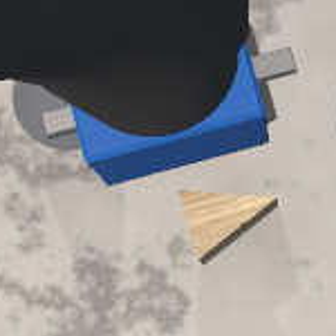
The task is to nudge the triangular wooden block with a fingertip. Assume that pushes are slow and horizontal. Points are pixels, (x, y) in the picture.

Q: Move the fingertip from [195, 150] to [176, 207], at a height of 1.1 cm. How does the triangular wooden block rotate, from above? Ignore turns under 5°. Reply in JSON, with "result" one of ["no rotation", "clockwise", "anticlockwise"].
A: {"result": "anticlockwise"}
